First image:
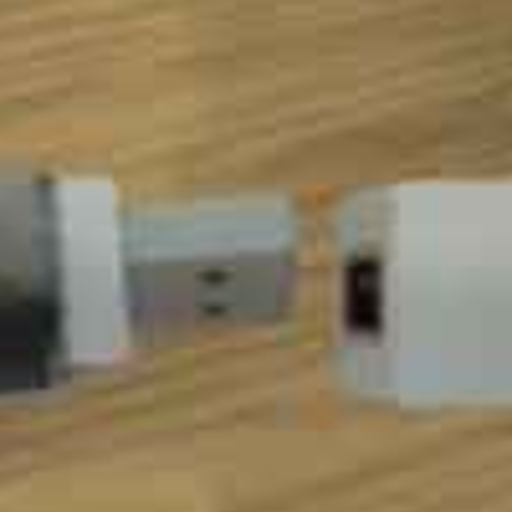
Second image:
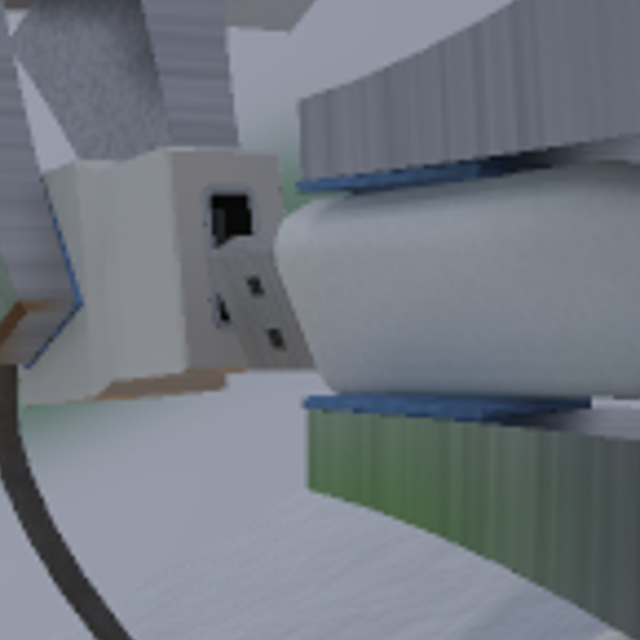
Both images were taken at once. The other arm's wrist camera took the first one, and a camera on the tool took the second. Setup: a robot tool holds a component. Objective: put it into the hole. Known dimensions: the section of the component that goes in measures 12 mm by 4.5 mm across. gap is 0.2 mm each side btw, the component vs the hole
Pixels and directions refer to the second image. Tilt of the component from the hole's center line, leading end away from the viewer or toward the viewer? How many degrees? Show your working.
If it were straight, the component would be seen about 37° from end-on
It's seen about 39° from end-on
Its back end leans 39 - 37 = 2° away from the viewer, so its leading end points toward the viewer
So: Toward, 2 degrees
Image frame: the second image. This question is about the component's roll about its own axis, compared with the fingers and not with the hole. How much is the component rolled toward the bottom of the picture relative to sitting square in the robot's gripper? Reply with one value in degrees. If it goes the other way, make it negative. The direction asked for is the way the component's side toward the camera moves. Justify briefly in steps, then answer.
Across its leading end, its midline runs from (219, 246) to (266, 360)
Square in the fingers, that would run from (240, 239) to (245, 368)
So it's rolled about 26° toward the bottom of the picture
So: 26
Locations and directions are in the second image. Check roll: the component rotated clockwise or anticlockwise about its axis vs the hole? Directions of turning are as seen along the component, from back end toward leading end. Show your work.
Across its leading end, its midline runs from (219, 246) to (266, 360)
Matched to the hole, that would run from (240, 239) to (245, 368)
So it's rolled about 26° anticlockwise
So: Anticlockwise
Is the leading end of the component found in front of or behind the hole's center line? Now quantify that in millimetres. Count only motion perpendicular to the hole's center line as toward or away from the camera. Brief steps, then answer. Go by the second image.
The second image: leading end at (243, 304), hole at (234, 257)
The first image: leading end at (291, 260), hole at (363, 295)
Let g be the gap along the axis, d the offset away from the second image's camera, and s the offset downward in the second image
s ≈ 4.5 mm
In the second image it looks -0.2 mm out along the axis: 0.6 g + 0.8 d - 0.02 s = -0.2
In the first image it looks 5.1 mm out along the axis: 0.98 g - 0.03 d + 0.19 s = 5.1
Solving: g = 4.2 mm, d = -3.3 mm
So: In front, 3.3 mm
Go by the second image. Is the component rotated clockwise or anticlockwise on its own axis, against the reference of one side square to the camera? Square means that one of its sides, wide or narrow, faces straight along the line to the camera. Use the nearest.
Anticlockwise
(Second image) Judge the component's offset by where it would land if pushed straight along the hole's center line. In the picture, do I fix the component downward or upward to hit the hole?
Fix it upward in the picture.
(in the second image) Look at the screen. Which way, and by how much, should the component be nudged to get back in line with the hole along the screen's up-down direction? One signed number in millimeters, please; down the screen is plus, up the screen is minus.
-4.5 mm
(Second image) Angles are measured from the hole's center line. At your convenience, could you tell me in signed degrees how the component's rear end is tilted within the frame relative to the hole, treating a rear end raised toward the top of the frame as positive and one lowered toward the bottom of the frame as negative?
-5°
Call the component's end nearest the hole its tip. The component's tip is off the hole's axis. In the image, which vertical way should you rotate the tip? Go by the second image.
Down
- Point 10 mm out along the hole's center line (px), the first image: (219, 298)
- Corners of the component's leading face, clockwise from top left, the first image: (291, 191), (298, 249), (290, 324), (284, 269)
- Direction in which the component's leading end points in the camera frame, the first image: [0.99, -0.07, -0.11]
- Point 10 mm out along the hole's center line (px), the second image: (297, 242)
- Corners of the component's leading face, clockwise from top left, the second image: (203, 256), (235, 235), (281, 349), (250, 372)
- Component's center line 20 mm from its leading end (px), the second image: (391, 294)
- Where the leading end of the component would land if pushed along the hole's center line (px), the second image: (217, 309)
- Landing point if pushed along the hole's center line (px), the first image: (348, 259)
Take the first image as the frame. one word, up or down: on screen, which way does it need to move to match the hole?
down
